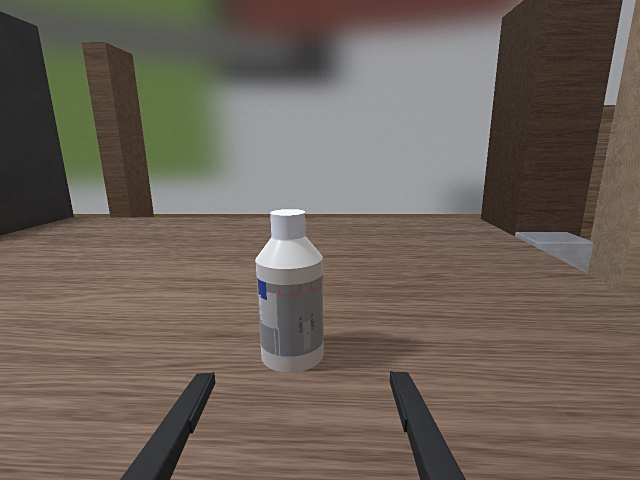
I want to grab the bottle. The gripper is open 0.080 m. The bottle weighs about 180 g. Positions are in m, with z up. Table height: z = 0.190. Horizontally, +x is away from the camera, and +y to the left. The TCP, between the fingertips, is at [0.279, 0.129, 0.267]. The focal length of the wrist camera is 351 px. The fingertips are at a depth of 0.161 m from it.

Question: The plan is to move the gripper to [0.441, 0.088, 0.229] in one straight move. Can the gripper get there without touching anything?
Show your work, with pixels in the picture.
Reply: Path of the gripper's tip: [302, 377] to [355, 303]
Height above the table: 0.077 m to 0.039 m
After 0.119 m, a finger hits the bottle at [287, 318].
Answer: No
